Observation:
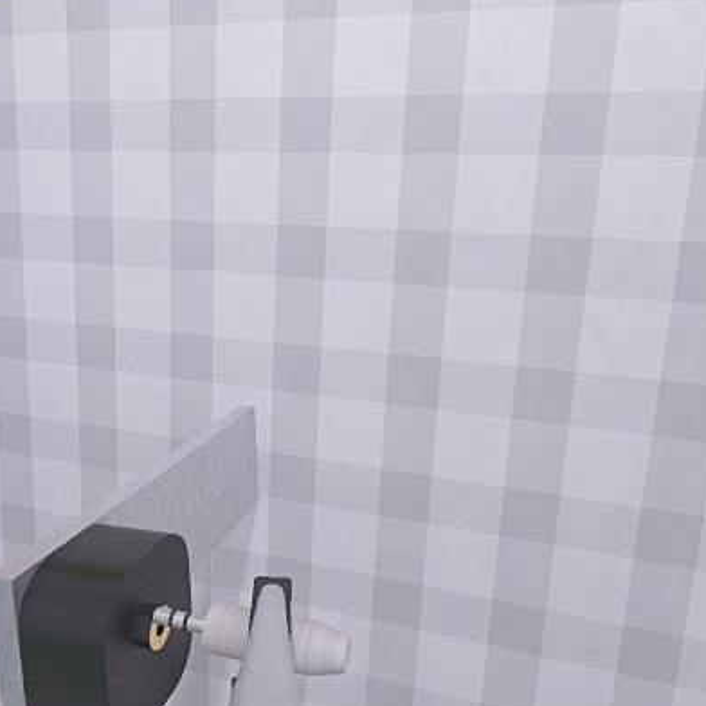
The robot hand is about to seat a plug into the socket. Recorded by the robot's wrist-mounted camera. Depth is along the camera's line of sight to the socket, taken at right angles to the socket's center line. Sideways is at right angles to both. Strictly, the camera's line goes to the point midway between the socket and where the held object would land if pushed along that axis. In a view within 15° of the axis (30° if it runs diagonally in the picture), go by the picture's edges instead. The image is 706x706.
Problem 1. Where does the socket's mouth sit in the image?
(160, 627)
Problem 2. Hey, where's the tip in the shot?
(155, 614)
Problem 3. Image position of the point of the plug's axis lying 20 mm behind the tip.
(238, 632)
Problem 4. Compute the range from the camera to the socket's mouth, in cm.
16.2 cm
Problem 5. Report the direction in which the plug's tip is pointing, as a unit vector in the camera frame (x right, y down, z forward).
[-0.96, -0.06, 0.28]
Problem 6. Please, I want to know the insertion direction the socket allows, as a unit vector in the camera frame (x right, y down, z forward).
[-0.96, -0.03, 0.28]
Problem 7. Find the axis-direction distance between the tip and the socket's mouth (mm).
1.6 mm
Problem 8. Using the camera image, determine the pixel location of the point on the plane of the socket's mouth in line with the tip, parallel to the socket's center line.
(148, 613)
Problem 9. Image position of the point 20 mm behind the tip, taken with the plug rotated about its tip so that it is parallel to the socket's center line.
(238, 629)
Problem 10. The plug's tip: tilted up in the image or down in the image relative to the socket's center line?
Up
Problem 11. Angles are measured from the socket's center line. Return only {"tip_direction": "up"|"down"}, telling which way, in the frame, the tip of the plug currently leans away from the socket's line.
{"tip_direction": "up"}
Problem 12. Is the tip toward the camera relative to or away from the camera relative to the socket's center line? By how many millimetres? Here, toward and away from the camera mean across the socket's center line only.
Toward, 7.2 mm
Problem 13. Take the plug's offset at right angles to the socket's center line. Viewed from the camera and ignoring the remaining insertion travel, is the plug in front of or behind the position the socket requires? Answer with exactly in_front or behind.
in_front
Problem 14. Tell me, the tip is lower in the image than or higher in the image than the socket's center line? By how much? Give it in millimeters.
Higher, 2.5 mm
